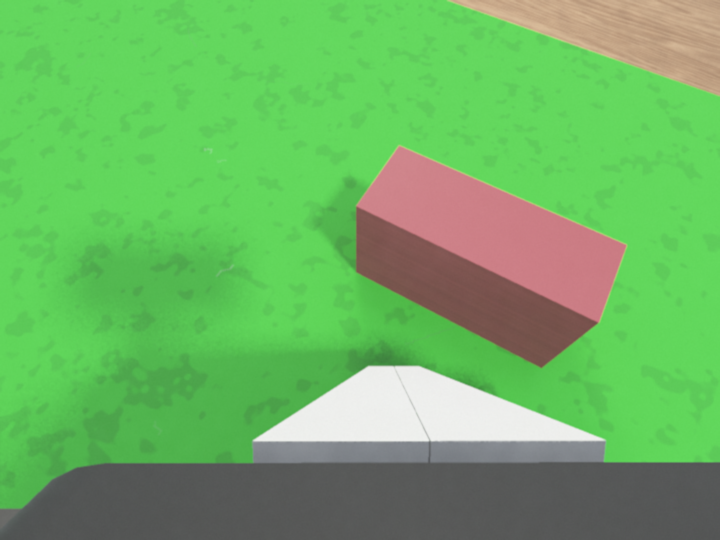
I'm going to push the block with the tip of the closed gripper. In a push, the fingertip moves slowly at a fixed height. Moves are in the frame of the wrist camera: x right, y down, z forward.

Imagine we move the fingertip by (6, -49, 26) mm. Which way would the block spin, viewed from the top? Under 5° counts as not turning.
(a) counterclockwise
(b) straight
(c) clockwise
c

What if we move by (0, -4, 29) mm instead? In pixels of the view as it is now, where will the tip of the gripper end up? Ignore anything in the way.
(386, 360)

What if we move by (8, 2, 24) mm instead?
(413, 382)
